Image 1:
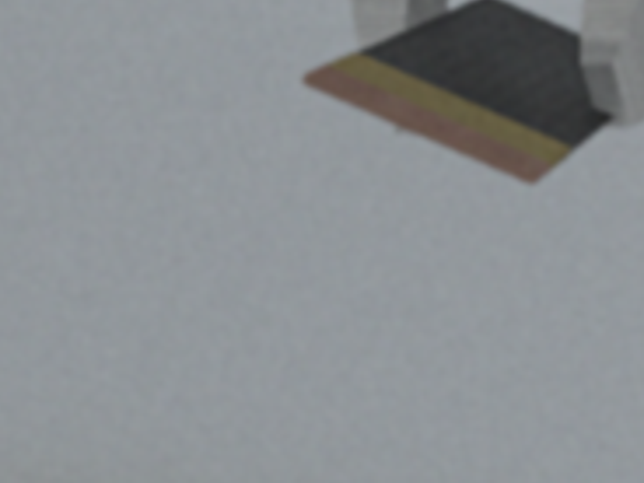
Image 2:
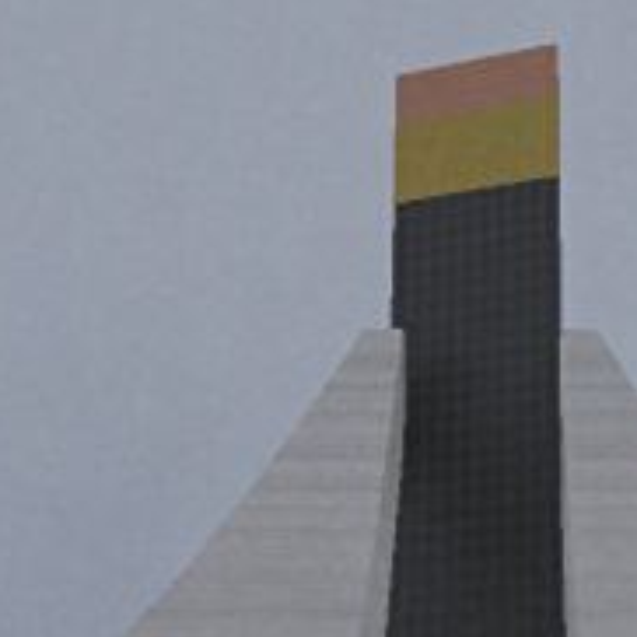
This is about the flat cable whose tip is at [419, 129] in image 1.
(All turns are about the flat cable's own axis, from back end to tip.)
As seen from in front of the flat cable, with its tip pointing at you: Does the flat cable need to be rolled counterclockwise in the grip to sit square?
Yes
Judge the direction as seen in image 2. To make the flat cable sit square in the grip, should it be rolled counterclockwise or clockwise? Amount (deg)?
Clockwise, 26.1°
